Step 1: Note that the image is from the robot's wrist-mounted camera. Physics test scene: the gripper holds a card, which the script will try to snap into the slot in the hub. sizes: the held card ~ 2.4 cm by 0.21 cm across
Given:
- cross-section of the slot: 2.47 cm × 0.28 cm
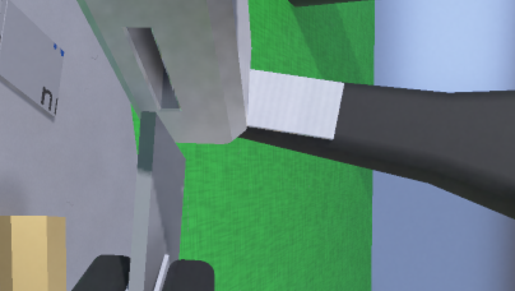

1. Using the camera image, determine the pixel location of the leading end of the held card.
(166, 136)
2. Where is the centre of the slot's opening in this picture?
(156, 75)
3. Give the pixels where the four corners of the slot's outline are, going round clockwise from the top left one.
(125, 28), (149, 29), (179, 111), (160, 110)
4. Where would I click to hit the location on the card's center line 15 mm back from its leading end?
(159, 234)
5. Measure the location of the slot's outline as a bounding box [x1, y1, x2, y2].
[125, 28, 179, 111]
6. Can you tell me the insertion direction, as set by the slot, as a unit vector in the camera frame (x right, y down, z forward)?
[0.06, -0.99, 0.09]
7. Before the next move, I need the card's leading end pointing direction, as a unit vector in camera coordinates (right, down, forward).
[0.07, -1.00, 0.03]
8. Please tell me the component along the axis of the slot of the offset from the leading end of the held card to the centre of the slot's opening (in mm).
3.4
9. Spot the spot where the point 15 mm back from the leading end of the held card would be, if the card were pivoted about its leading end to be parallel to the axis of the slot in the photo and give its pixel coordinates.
(159, 233)
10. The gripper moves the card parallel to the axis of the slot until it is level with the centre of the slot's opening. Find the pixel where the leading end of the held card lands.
(167, 115)
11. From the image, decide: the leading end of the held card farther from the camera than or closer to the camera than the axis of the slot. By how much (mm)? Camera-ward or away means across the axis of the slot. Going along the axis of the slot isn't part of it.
14.0 mm farther
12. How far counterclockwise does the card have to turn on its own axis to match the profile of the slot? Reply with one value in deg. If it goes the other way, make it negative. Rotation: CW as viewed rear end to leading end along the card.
-2
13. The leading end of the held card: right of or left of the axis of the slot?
Right
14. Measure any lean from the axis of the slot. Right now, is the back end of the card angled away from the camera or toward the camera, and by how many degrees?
Away from the camera, 3 degrees
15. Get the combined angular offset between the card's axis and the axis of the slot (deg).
3
